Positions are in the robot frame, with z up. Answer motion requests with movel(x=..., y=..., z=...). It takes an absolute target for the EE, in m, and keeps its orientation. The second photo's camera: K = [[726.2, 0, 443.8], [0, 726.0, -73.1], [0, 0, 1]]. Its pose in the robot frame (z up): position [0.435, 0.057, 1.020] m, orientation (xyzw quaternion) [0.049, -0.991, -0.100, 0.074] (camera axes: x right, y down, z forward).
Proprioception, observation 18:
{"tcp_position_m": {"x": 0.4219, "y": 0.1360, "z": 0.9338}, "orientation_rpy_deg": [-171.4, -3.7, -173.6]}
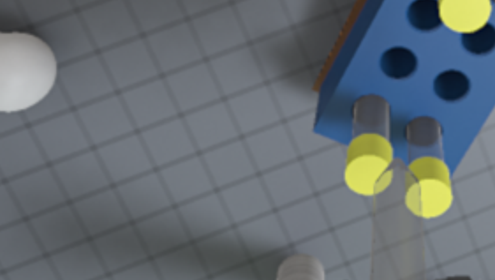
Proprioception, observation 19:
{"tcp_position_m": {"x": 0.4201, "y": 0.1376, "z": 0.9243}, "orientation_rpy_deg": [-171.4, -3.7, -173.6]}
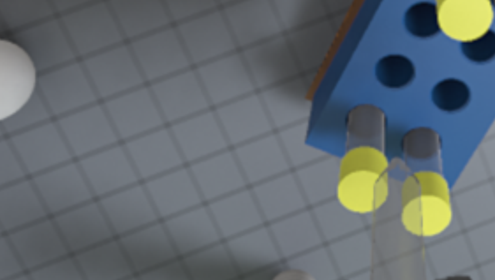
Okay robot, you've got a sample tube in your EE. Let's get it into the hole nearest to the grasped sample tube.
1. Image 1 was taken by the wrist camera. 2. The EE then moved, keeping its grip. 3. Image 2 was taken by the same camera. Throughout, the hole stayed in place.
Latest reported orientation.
[-171.4, -3.7, -173.6]
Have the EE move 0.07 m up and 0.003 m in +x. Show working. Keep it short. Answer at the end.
Now at {"x": 0.4201, "y": 0.1376, "z": 0.9243}
Move by {"x": 0.0030, "y": 0.0000, "z": 0.0700}
x: 0.4201 + 0.0030 = 0.4231
y: 0.1376 + 0.0000 = 0.1376
z: 0.9243 + 0.0700 = 0.9943
=> movel(x=0.4231, y=0.1376, z=0.9943)
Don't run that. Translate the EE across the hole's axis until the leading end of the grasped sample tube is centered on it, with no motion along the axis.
movel(x=0.4203, y=0.1376, z=0.9243)
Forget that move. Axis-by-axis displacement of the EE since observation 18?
{"x": -0.0018, "y": 0.0016, "z": -0.0095}
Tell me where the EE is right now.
{"x": 0.4201, "y": 0.1376, "z": 0.9243}
